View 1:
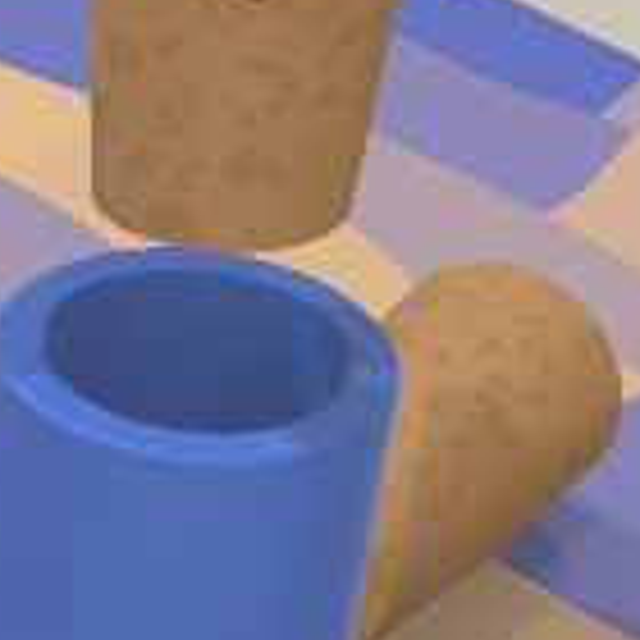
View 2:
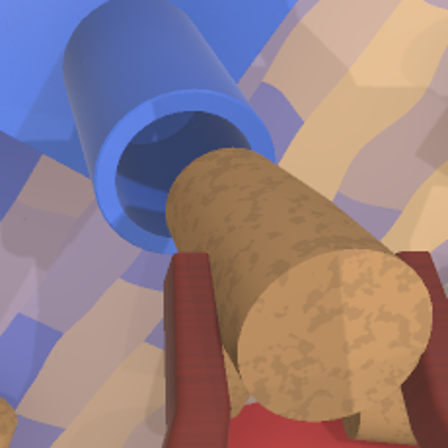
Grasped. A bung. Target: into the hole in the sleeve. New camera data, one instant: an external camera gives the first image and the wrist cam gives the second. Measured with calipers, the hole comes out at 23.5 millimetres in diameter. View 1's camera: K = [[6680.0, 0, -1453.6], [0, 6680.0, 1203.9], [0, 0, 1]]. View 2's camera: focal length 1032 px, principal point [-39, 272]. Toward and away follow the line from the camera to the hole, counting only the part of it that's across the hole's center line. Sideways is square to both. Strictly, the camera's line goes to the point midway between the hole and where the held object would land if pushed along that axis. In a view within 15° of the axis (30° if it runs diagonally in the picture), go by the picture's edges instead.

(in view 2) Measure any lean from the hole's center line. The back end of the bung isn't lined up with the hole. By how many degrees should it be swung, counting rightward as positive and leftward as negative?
-6°
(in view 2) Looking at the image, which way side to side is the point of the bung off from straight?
Left
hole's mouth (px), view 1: [195, 349]
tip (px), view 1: [220, 197]
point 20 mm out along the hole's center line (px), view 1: [232, 120]
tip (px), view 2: [224, 204]
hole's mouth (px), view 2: [184, 176]
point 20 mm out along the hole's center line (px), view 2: [210, 231]
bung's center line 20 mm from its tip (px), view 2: [269, 259]
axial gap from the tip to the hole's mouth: 11 mm
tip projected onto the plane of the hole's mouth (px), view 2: [209, 176]
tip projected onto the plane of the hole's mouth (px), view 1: [201, 321]
